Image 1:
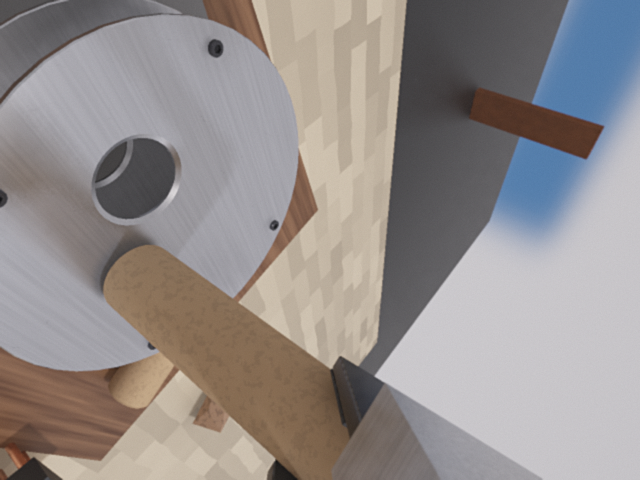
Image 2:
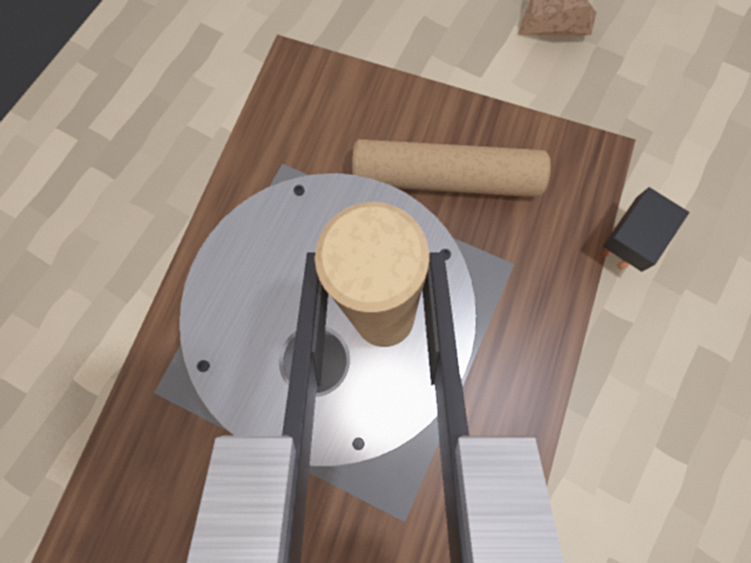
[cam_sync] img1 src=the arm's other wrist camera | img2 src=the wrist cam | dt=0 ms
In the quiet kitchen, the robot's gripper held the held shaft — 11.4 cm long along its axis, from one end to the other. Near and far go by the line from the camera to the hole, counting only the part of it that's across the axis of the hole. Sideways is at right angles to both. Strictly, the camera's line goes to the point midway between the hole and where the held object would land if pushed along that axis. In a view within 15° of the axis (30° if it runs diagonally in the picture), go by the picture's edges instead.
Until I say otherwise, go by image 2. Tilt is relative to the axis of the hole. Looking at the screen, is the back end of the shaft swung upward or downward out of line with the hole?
downward
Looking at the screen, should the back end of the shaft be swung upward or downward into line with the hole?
upward
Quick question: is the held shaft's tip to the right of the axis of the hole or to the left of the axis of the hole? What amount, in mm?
32.0 mm right
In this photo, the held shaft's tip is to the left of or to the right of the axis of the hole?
Right
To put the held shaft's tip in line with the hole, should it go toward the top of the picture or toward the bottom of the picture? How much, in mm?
19.3 mm down
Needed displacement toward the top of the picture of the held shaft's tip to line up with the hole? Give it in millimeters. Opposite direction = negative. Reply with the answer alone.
-19.3
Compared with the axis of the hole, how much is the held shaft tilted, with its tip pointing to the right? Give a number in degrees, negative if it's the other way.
1
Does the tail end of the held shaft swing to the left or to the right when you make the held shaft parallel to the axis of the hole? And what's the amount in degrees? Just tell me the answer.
1 degree right
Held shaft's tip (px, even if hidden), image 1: (137, 275)
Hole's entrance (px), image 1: (140, 181)
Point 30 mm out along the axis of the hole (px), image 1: (198, 219)
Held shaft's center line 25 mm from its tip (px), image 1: (178, 309)
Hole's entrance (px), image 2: (314, 360)
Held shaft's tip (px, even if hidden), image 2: (384, 317)
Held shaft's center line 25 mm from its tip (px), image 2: (382, 309)
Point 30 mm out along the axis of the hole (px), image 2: (303, 354)
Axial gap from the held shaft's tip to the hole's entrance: 1.6 mm
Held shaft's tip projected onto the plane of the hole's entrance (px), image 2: (384, 318)
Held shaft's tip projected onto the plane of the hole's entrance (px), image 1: (134, 273)
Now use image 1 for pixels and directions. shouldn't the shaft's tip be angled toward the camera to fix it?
yes
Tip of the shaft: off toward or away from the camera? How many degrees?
Away, 2°
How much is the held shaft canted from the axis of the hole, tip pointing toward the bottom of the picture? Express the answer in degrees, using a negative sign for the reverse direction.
1
